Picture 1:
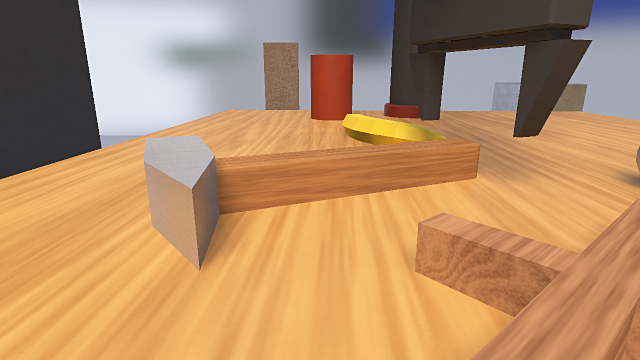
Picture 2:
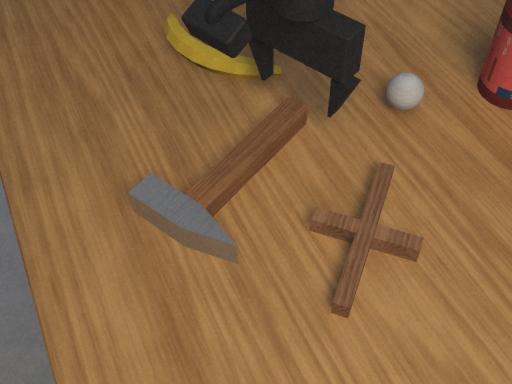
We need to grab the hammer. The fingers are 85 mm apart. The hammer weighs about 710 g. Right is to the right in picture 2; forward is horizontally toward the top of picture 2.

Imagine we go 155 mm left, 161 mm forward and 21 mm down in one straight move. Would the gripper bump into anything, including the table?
Yes.
